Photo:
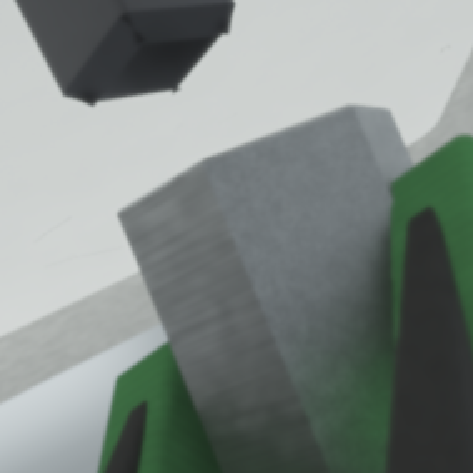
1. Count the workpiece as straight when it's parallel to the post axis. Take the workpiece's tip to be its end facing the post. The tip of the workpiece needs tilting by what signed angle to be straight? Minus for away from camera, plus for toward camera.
-11°
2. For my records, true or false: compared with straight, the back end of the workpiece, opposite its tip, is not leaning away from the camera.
False
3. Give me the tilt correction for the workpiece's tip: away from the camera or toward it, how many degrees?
Away from the camera, 11°
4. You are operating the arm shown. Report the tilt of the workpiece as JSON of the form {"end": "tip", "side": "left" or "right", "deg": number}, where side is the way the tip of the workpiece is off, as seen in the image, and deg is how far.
{"end": "tip", "side": "right", "deg": 6}
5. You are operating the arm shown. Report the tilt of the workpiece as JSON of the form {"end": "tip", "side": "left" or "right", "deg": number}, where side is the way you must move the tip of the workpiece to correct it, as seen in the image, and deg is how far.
{"end": "tip", "side": "left", "deg": 6}
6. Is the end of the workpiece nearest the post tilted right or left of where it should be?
right
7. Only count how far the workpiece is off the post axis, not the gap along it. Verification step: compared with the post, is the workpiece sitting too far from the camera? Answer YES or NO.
YES
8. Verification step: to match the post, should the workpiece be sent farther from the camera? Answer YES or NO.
NO
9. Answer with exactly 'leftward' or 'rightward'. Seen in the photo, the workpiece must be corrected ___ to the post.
leftward
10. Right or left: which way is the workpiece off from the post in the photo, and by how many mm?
Right, 4 mm
